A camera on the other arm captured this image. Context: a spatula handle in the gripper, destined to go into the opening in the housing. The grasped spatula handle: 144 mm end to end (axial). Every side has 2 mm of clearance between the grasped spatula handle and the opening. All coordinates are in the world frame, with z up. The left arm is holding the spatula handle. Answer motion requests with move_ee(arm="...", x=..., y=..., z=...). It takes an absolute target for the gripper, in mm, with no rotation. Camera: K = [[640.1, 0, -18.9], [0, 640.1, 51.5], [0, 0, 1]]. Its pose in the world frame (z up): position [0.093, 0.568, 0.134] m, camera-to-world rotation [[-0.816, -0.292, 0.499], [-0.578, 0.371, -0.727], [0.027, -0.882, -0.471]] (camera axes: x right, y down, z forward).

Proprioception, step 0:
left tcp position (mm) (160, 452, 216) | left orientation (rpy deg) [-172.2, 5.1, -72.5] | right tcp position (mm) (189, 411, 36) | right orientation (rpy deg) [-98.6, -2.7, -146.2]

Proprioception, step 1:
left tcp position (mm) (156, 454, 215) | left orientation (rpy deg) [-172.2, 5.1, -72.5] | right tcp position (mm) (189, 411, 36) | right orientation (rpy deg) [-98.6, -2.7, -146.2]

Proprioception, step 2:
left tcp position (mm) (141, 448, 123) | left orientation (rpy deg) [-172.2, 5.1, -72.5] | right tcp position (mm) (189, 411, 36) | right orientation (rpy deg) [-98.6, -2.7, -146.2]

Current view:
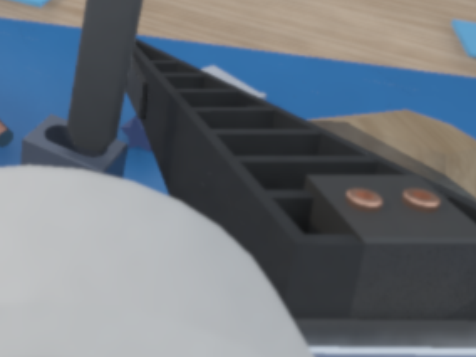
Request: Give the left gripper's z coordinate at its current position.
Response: 123

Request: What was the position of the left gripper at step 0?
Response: (160, 452, 216)

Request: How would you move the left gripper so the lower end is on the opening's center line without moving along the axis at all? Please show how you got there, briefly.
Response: Now at (141, 448, 123)
Move by (4, -1, 0)
x: 141 + 4 = 145
y: 448 - 1 = 447
z: 123 + 0 = 123
=> move_ee(arm="left", x=145, y=447, z=123)
